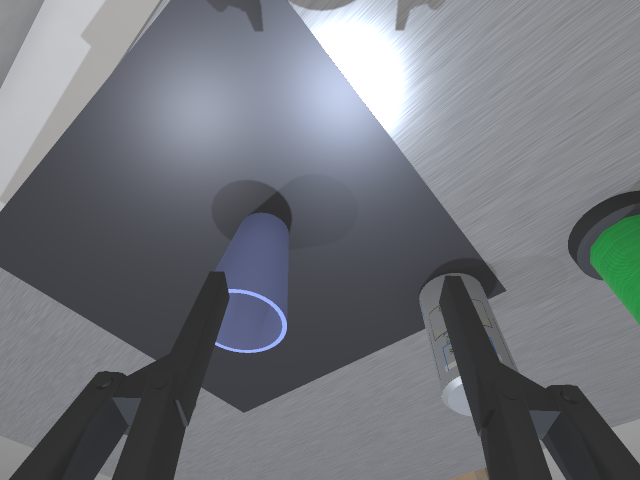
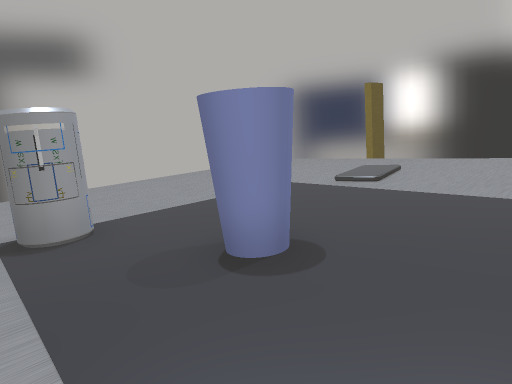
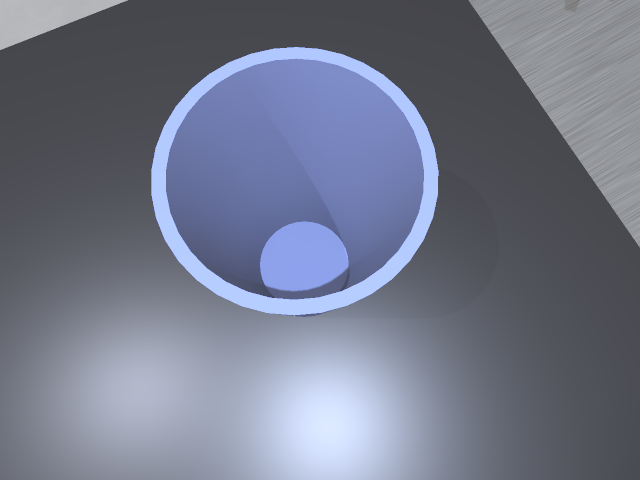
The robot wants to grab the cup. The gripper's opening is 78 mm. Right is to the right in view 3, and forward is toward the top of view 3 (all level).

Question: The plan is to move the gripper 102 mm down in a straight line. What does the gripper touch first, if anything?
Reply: Nothing
